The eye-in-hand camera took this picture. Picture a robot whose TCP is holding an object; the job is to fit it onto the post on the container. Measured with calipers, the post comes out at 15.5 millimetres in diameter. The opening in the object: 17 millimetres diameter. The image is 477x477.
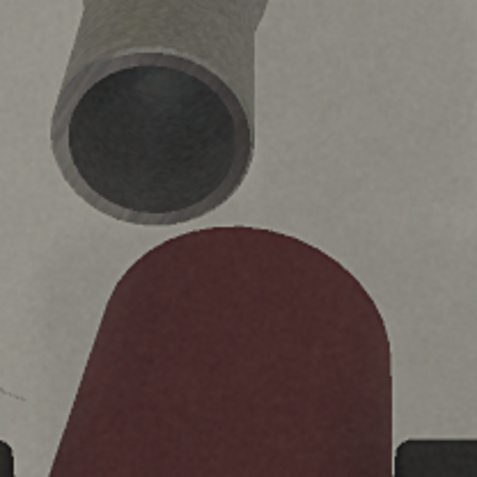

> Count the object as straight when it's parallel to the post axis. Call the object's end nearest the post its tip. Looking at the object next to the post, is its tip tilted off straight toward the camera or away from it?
Its tip is tilted off away from the camera.
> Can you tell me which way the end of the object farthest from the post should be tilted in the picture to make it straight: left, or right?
Right
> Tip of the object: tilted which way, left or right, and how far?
5.7° to the right
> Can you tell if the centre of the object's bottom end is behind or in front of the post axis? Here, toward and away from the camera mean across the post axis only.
Behind
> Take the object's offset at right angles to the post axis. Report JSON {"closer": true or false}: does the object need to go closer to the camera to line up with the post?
{"closer": true}
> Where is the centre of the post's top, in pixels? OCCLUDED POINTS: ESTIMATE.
[152, 140]
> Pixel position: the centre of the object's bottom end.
[244, 352]
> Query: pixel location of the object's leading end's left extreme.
[101, 332]
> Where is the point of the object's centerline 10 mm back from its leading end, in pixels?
[227, 456]
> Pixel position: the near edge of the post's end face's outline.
[157, 48]
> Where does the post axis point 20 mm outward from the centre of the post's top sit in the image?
[127, 315]
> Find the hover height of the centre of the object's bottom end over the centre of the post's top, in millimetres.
11
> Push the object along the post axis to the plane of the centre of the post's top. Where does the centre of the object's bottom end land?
[245, 251]
